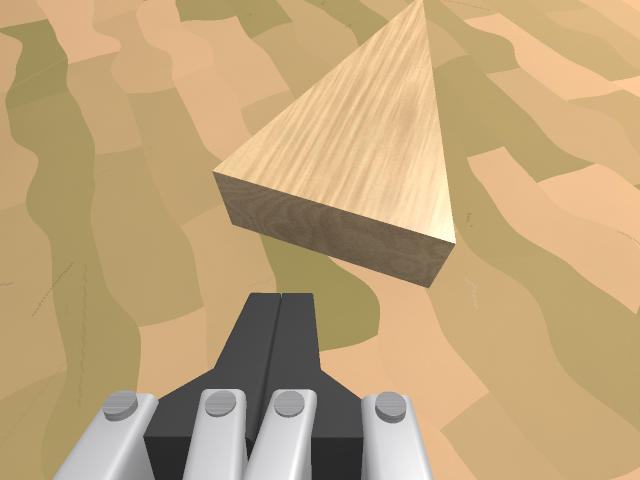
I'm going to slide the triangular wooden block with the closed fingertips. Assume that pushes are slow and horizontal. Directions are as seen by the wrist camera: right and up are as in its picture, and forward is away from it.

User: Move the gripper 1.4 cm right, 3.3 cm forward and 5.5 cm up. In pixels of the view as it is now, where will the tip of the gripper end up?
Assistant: [333, 143]

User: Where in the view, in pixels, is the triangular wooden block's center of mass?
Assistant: [364, 144]

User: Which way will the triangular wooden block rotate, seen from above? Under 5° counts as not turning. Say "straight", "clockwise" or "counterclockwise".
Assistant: clockwise
